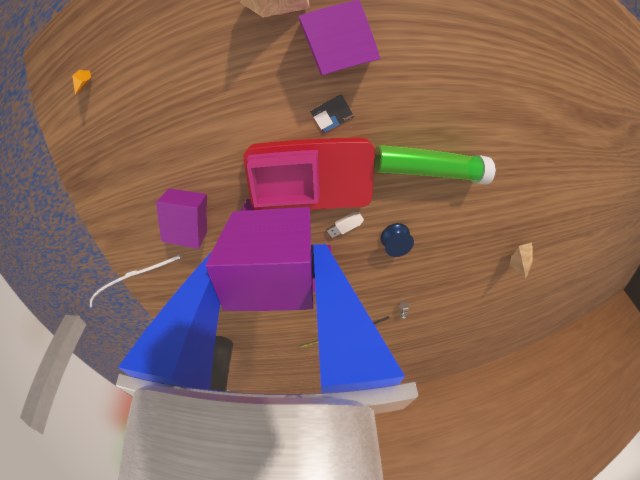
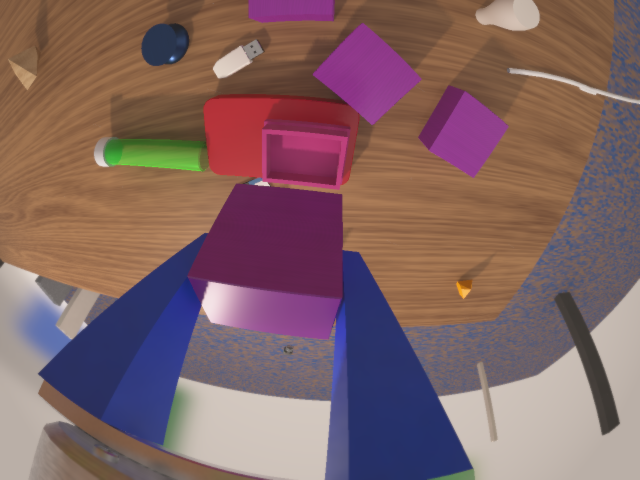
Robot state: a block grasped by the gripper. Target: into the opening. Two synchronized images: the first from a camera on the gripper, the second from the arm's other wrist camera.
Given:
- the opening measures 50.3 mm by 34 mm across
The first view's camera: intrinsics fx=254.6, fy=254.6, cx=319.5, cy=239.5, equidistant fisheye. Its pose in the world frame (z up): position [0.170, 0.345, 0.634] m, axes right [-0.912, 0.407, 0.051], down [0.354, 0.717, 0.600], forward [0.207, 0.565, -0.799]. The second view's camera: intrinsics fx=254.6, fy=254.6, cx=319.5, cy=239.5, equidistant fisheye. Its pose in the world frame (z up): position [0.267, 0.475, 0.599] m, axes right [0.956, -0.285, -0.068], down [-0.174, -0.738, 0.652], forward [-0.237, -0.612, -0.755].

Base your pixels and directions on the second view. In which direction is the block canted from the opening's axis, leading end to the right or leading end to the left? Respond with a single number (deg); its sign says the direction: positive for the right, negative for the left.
-1.3
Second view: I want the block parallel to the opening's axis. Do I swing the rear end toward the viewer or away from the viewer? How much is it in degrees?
Toward, 3.2°
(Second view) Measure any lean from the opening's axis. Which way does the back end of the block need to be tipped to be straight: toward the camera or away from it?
The back end needs to be tipped toward the camera.
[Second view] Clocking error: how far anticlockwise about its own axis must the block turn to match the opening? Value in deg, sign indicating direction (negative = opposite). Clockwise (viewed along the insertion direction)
0.3
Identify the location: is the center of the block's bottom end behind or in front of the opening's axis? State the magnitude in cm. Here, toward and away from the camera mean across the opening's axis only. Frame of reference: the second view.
In front, 0.13 cm
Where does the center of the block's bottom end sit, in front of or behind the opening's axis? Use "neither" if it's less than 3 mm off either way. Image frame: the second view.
neither
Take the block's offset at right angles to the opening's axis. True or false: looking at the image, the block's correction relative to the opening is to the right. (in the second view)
False
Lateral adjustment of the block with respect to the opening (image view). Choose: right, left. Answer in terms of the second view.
Left
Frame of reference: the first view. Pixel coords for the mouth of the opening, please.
(283, 184)
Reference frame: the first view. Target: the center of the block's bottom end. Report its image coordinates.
(273, 230)
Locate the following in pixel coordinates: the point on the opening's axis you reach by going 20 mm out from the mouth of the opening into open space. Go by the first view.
(281, 194)
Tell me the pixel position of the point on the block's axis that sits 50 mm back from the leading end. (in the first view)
(261, 287)
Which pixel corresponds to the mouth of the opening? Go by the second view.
(302, 159)
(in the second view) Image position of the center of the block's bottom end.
(287, 214)
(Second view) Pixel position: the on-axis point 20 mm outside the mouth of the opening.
(298, 172)
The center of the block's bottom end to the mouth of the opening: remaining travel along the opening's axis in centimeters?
6.67 cm
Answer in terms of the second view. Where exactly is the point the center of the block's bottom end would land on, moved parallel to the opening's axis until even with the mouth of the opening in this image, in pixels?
(304, 158)
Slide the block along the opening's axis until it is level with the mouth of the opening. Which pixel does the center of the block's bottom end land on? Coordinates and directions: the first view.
(281, 185)
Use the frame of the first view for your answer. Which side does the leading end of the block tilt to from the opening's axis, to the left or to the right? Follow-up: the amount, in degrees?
Right, 1.4°
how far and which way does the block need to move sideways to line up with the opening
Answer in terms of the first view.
1.3 mm right
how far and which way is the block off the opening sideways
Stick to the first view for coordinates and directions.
1.3 mm left
